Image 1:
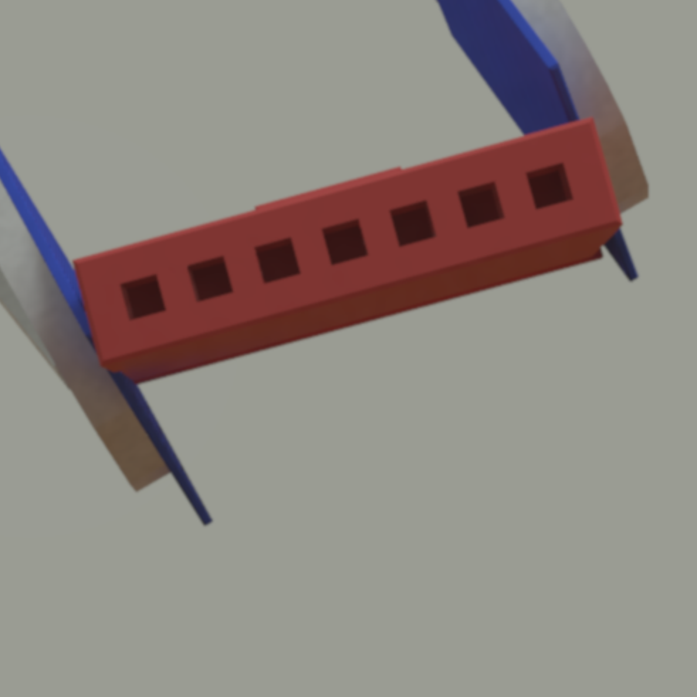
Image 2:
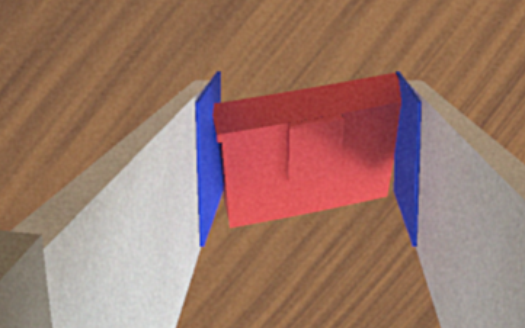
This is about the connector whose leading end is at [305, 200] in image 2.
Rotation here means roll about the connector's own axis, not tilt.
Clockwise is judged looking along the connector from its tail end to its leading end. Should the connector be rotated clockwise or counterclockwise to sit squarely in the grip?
clockwise
